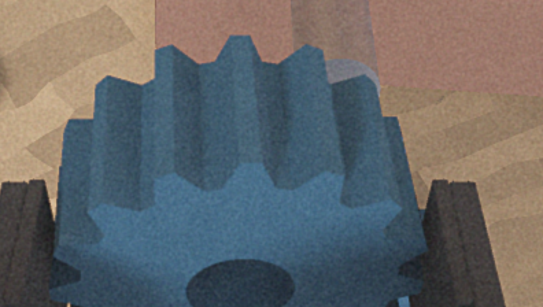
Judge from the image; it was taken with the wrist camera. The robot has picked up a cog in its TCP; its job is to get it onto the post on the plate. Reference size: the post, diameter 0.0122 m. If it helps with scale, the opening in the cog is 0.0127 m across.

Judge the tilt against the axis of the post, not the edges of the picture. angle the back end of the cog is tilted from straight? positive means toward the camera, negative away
-3°

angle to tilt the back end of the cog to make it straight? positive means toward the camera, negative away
+3°

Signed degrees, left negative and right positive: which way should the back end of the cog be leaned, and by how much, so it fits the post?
-3°

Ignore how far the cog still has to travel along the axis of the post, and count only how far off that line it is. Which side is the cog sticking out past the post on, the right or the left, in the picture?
left

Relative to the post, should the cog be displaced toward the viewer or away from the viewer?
Away from the viewer
